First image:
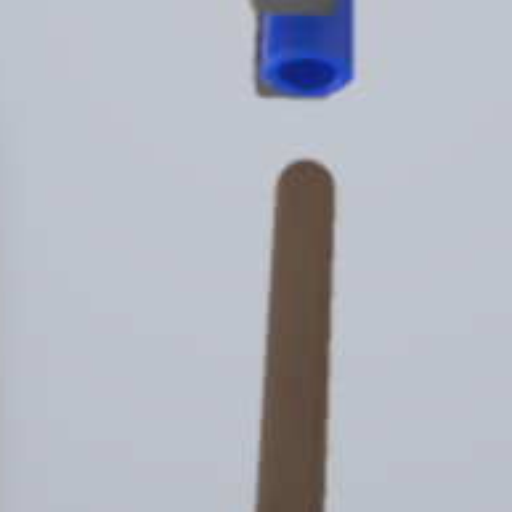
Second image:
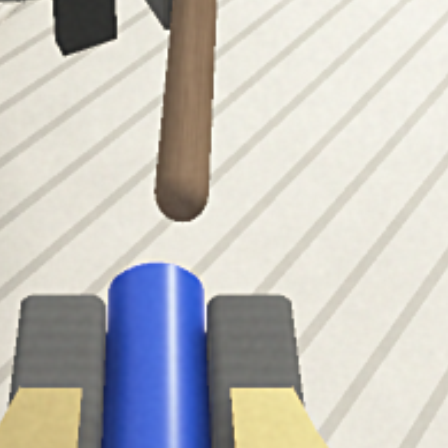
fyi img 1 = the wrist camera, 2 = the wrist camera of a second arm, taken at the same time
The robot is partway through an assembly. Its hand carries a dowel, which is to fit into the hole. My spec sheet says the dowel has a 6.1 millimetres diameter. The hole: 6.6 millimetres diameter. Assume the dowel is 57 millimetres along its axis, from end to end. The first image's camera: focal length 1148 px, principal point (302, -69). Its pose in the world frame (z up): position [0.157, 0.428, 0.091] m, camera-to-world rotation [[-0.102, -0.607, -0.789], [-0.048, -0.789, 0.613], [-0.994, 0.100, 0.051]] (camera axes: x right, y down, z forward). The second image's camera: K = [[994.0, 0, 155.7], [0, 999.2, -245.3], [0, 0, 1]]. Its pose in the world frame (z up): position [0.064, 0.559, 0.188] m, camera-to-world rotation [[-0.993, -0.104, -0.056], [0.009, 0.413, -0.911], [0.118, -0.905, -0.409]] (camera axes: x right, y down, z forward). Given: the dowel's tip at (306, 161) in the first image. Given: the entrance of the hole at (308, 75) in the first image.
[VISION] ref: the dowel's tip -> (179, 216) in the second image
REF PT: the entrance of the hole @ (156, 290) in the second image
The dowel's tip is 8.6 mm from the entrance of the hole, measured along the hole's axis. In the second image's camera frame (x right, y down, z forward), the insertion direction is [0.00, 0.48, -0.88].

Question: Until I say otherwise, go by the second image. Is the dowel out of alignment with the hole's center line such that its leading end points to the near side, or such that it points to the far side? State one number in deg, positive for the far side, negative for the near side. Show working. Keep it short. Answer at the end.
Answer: Leading end at (179, 216)
30 mm back along its center line: (193, 17)
If it were straight, that would be at (175, 20)
The difference has a component of 3.4 px to the near side
At about 5.58 px/mm, that's 3.4 / 5.58 = 0.6 mm
Its back end leans asin(0.6 / 30) = 1° that way, so its leading end points to the far side
So: 1
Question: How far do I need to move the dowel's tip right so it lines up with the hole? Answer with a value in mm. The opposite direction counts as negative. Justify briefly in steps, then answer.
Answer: Leading end at (179, 216), hole at (156, 290)
Gap along the axis ≈ 8.6 mm
Pushed straight in, it lands at (181, 291)
Its miss has a component of 25.4 px right
Scale that way ≈ 9.84 px/mm
Offset = 25.4 / 9.84 = 2.6 mm
So: -2.6
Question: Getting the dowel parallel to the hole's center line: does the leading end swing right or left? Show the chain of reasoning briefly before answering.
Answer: Leading end at (179, 216)
30 mm back along its center line: (193, 17)
If it were straight, that would be at (175, 20)
The difference has a component of 18.6 px right
At about 7.38 px/mm, that's 18.6 / 7.38 = 2.5 mm
Its back end leans asin(2.5 / 30) = 5° that way, so its leading end points left
So: Right
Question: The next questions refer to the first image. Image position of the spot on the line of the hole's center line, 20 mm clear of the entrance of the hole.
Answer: (303, 260)
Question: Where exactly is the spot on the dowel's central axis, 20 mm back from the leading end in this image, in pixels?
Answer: (297, 365)
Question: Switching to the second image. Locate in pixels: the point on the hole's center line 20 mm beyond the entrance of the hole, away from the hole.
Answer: (156, 130)
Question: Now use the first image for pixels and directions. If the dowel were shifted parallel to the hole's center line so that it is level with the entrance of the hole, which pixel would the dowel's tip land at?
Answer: (308, 88)
